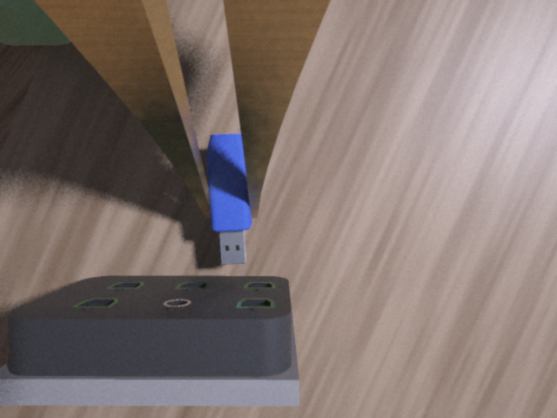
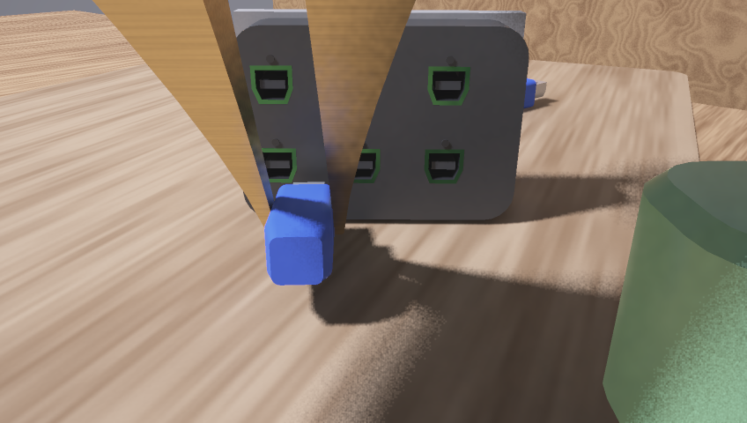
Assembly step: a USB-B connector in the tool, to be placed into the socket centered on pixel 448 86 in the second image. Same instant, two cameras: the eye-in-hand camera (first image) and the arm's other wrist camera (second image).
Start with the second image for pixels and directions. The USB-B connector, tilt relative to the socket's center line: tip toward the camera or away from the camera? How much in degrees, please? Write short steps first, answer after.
If it were straight, the USB-B connector would be seen about 24° from end-on
It's seen about 17° from end-on
Its rear end leans 24 - 17 = 7° toward the camera, so its tip points away from the camera
=> away, 7°

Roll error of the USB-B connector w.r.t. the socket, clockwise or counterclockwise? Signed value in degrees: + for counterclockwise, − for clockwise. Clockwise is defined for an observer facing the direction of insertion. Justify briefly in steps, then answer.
Across its tip, its midline runs from (294, 195) to (325, 195)
Matched to the socket, that would run from (294, 195) to (325, 195)
So it's rolled about 0°
=> 0

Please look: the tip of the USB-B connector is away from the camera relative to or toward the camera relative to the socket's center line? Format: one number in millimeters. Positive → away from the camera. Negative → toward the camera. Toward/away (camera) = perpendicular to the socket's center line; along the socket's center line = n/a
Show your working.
The second image: tip at (309, 195), socket at (448, 86)
The first image: tip at (234, 261), socket at (98, 302)
Let g be the gap along the axis, d the offset away from the second image's camera, and s the offset to the right in the second image
s ≈ -36.2 mm
In the second image it looks 7.5 mm out along the axis: 0.25 g + 0.85 d + 0.46 s = 7.5
In the first image it looks 9.4 mm out along the axis: 0.97 g + 0.22 d + 0.09 s = 9.4
Solving: g = 7.1 mm, d = 26.3 mm
=> 26.3

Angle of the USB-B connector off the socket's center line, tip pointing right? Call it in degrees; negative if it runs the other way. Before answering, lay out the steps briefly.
Tip at (309, 195)
30 mm back along its center line: (301, 236)
If it were straight, that would be at (295, 249)
The difference has a component of 6.6 px right
At about 4.68 px/mm, that's 6.6 / 4.68 = 1.4 mm
Its rear end leans asin(1.4 / 30) = 3° that way, so its tip points left
=> -3
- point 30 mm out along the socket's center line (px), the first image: (97, 196)
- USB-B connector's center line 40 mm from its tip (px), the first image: (227, 145)
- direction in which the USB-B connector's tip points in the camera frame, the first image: [0.04, 0.99, 0.13]
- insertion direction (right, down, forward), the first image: [0.00, 1.00, 0.02]
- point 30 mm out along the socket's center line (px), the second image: (465, 118)
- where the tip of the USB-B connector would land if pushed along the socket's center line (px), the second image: (312, 185)
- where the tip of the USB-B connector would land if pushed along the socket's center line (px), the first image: (234, 281)

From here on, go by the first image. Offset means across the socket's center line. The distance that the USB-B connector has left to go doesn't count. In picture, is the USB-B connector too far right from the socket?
Yes
